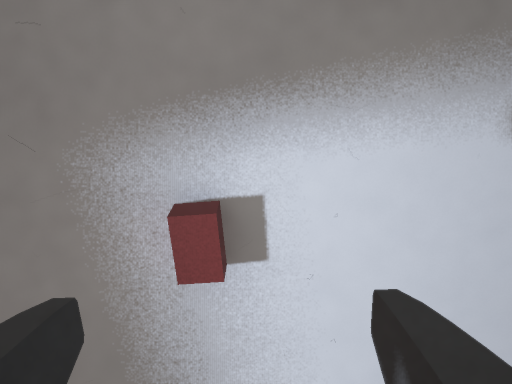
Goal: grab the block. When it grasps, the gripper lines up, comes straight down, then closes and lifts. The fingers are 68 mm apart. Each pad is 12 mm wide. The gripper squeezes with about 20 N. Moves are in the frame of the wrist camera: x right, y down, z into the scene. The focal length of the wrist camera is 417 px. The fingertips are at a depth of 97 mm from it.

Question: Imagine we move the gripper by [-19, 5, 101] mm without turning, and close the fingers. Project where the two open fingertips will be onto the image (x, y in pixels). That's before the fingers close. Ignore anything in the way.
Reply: [129, 263] and [272, 259]

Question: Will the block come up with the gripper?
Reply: No

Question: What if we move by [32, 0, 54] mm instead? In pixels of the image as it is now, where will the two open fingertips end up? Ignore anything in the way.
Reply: [231, 273] and [418, 268]

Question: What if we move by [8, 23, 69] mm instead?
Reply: [174, 323] and [345, 319]

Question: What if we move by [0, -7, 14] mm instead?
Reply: [102, 275] and [357, 268]

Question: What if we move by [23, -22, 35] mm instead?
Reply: [198, 214] and [413, 207]
